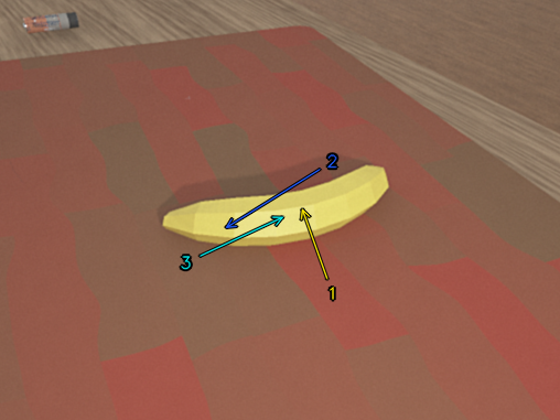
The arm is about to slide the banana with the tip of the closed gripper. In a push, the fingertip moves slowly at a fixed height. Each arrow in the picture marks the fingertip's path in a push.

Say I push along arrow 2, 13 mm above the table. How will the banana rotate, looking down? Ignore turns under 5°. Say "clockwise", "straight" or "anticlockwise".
anticlockwise
